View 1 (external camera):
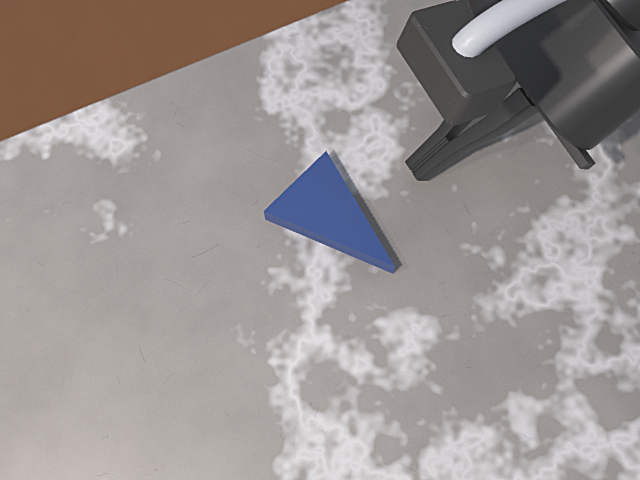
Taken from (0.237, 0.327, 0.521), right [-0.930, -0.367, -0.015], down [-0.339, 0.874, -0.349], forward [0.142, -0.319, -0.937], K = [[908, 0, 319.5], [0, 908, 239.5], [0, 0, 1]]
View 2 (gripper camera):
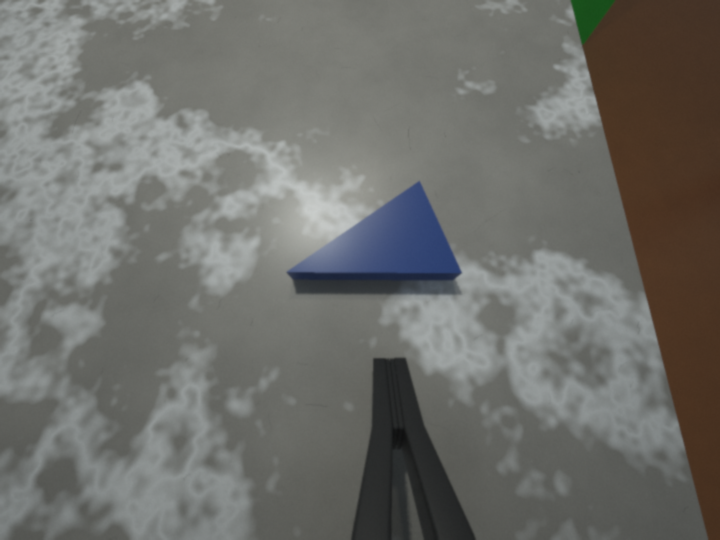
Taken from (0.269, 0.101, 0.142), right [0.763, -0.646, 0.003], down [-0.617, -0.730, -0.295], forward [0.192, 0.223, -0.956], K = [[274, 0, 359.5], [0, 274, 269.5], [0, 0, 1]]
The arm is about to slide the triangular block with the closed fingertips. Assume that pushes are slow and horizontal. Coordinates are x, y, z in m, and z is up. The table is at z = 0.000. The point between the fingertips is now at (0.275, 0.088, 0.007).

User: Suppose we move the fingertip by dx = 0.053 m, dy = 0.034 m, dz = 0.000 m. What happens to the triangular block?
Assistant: It slides, and turns counterclockwise by about 25° (seen from above).
